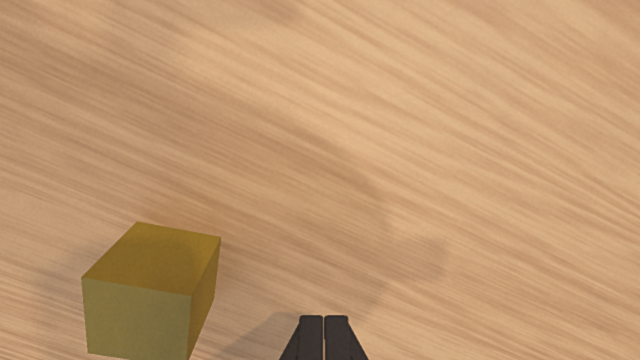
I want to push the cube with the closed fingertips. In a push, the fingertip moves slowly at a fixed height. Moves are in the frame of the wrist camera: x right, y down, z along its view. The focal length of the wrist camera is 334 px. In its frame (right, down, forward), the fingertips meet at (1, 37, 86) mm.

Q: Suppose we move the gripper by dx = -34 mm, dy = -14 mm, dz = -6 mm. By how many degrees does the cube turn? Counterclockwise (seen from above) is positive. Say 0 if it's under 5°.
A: 31
